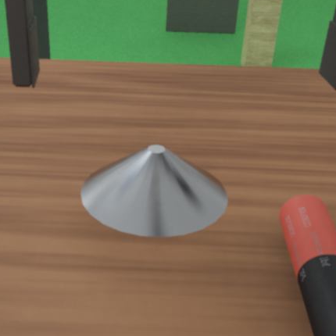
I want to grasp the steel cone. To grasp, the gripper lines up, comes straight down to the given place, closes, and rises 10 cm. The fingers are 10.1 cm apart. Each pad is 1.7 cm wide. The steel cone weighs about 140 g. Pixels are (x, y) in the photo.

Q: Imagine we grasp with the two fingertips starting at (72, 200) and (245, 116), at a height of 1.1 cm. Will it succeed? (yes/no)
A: no
